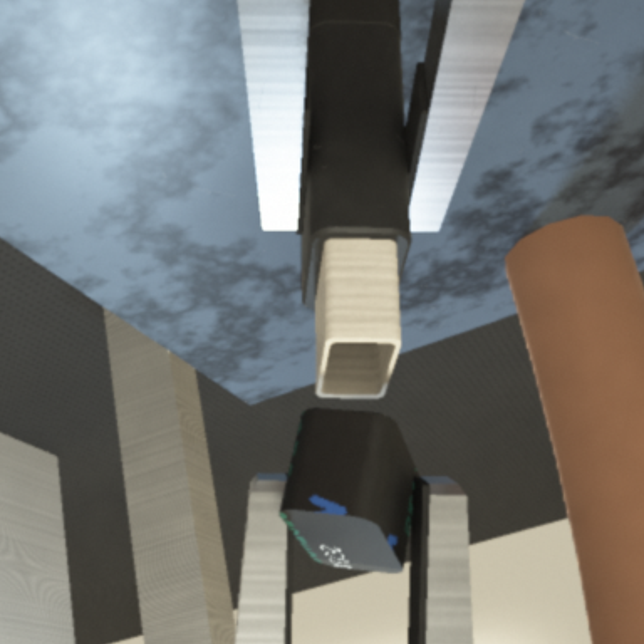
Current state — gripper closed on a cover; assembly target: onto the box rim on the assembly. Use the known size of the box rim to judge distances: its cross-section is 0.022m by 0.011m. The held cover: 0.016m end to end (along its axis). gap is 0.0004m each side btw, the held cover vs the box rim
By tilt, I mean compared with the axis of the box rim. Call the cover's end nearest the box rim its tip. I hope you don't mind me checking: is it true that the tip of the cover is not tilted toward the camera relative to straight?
Yes
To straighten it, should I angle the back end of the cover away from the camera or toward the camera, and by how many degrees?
Away from the camera, 2 degrees
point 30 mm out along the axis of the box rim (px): (362, 562)
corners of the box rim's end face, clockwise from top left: (326, 337), (402, 339), (382, 398), (315, 397)
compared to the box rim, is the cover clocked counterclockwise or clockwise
counterclockwise
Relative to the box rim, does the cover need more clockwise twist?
Yes.
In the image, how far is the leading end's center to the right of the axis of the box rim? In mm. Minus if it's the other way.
1
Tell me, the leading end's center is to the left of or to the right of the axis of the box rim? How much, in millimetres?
right, 1 mm
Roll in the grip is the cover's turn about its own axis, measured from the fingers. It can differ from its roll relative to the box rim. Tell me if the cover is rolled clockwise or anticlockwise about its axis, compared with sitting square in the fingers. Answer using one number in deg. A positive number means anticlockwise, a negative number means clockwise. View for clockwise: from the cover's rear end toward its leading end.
19
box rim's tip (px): (356, 370)
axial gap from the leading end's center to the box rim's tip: 9 mm
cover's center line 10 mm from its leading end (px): (351, 504)
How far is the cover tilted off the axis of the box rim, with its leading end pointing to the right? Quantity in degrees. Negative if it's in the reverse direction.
12
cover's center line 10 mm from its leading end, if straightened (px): (364, 506)
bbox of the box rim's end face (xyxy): [315, 337, 402, 398]
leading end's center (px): (362, 445)
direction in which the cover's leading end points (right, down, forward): [0.21, -0.89, 0.41]
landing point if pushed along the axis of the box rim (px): (360, 392)
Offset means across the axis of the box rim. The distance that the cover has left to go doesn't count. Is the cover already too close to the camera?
No
